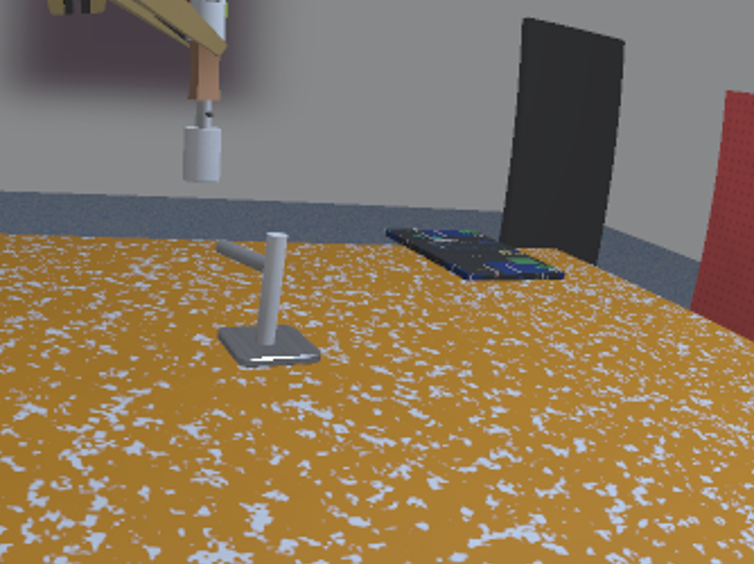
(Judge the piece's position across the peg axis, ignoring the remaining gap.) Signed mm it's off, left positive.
28.5 mm
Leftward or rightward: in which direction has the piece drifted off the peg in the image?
Leftward
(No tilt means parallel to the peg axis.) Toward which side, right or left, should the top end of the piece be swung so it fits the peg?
right
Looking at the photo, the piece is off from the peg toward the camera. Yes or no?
Yes
